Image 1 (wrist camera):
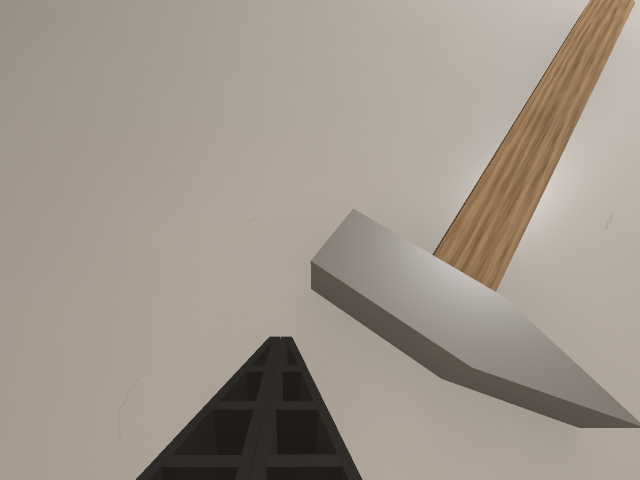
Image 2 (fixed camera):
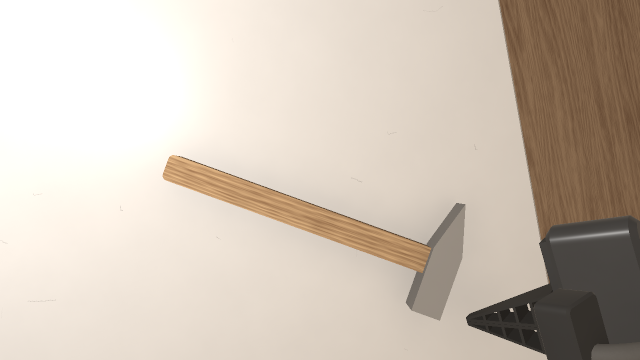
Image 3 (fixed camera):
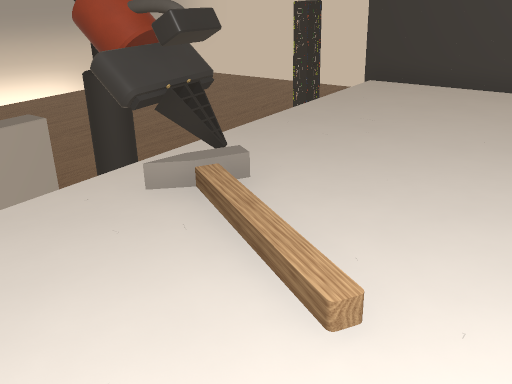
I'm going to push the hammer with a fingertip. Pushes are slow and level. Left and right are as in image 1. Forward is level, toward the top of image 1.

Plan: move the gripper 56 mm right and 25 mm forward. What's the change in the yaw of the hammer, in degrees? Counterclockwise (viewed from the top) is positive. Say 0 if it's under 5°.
0
